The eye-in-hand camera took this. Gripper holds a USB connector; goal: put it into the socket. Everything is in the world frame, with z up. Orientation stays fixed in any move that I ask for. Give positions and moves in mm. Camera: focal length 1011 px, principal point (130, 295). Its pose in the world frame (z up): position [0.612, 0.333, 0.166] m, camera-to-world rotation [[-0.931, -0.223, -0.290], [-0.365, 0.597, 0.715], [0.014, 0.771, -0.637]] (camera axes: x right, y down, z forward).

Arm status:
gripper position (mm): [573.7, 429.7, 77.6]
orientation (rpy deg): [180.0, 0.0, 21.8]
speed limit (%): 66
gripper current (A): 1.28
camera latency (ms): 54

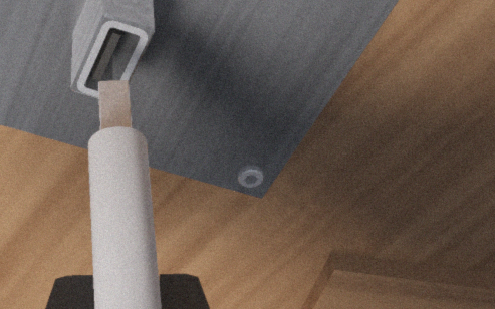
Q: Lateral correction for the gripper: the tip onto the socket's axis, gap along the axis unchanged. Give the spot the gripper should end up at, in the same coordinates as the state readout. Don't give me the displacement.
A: [573.7, 430.6, 77.6]
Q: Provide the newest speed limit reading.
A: 66%
